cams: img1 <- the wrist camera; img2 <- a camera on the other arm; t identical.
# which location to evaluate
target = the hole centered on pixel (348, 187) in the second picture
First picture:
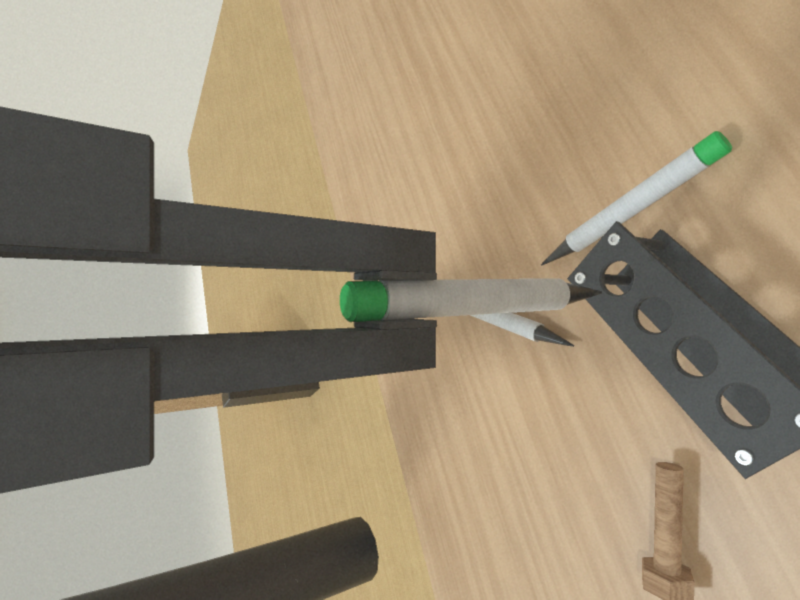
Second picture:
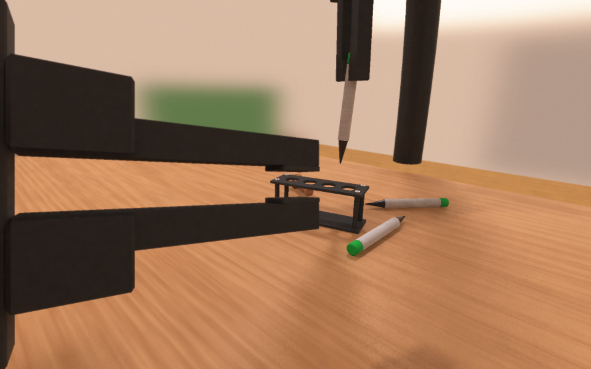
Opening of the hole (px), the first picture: (616, 277)
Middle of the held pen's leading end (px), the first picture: (600, 292)
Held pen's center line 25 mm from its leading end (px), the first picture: (553, 294)
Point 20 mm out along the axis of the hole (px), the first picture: (588, 276)
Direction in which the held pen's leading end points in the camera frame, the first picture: [0.87, -0.03, 0.49]
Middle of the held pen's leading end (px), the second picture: (340, 163)
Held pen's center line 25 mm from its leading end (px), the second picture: (343, 138)
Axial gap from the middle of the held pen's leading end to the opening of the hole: 2.4 cm
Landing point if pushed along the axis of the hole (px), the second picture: (338, 186)
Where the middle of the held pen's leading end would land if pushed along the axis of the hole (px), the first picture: (634, 293)
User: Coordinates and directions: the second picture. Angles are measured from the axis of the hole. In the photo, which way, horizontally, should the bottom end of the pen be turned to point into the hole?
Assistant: Right
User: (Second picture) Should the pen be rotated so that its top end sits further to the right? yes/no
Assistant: no
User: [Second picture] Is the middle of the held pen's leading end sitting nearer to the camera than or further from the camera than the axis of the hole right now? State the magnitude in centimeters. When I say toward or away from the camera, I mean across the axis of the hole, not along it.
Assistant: 0.2 cm further
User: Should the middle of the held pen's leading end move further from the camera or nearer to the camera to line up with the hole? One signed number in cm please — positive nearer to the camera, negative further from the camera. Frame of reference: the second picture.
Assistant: 0.2
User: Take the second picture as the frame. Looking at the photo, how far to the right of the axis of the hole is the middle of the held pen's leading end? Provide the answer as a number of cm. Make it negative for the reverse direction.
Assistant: -1.0
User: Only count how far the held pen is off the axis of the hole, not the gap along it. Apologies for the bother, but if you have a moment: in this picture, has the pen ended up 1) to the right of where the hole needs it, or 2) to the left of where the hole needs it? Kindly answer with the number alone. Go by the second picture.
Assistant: 2
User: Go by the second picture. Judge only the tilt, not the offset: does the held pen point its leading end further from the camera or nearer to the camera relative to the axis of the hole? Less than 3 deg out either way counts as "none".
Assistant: Nearer
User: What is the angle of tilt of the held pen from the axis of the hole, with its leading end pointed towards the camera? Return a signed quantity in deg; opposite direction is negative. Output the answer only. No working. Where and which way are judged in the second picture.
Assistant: 4.3
